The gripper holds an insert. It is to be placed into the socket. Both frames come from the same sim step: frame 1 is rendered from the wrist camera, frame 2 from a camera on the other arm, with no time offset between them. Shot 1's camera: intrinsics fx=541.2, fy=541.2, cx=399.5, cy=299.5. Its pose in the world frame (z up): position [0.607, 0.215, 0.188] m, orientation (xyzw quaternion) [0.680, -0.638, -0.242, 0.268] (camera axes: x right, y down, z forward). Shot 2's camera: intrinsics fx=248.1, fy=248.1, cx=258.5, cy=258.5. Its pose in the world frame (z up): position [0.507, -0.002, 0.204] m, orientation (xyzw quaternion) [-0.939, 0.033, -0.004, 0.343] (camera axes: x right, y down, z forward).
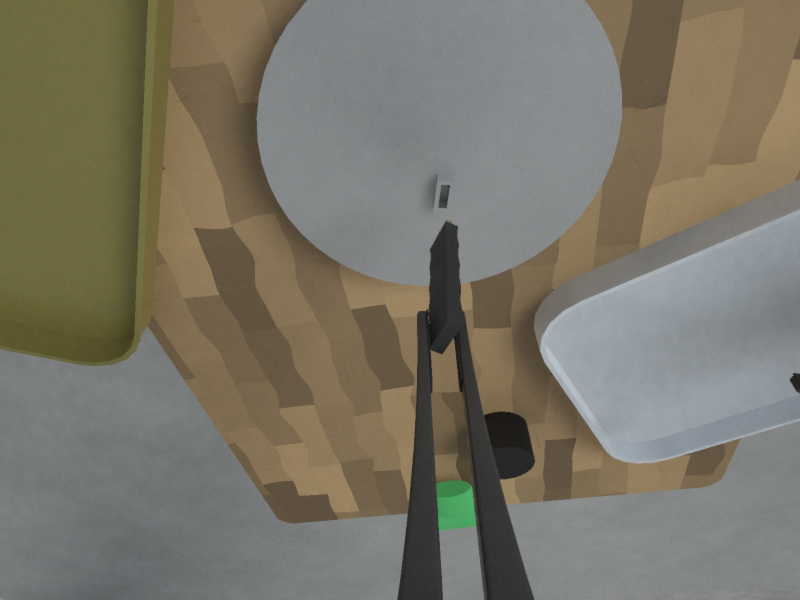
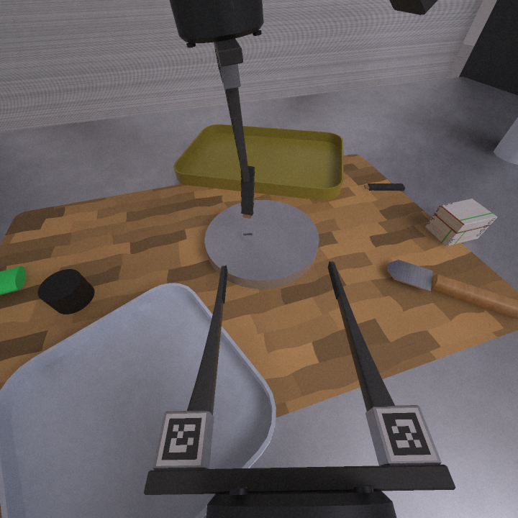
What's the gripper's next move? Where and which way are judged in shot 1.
Tilt the insert's rear end 3° to the right and 5° away from the viewer, pivoting on its tip. Roll it 20° anticlockwise, as seen from its rear end. Shift the insert 2 mm to the right and 1 mm away from the viewer. Then guide it straight in.
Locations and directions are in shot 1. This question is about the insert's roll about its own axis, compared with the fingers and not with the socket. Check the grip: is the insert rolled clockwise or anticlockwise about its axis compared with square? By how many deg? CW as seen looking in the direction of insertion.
Clockwise, 26°
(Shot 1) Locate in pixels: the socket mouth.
(444, 196)
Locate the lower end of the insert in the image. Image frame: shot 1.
(443, 229)
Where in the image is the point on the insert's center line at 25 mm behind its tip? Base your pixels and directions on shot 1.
(444, 273)
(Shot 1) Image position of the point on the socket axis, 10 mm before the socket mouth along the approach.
(446, 212)
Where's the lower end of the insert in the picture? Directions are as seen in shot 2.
(247, 217)
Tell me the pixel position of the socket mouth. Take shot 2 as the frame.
(247, 234)
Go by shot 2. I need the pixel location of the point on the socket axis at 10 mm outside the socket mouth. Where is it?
(247, 227)
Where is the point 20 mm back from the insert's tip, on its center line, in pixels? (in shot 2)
(247, 200)
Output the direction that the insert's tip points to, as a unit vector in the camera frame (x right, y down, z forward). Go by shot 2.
[-0.04, 0.70, 0.71]
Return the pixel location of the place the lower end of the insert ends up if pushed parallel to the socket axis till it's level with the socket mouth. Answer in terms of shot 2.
(248, 233)
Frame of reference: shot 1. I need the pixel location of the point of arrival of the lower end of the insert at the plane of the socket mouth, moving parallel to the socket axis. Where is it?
(439, 195)
